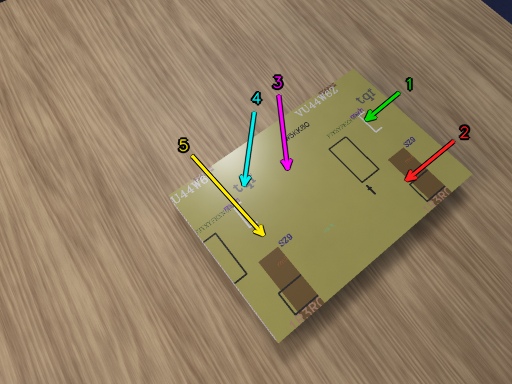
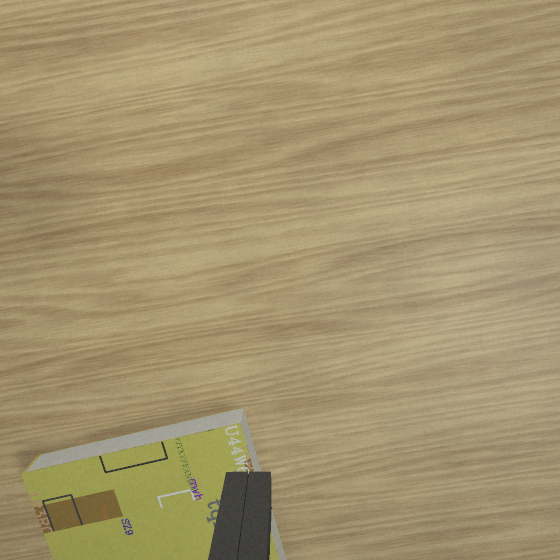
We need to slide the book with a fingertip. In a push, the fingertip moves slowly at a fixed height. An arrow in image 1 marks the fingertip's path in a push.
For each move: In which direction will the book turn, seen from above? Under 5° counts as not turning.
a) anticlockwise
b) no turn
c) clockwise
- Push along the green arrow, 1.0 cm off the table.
b
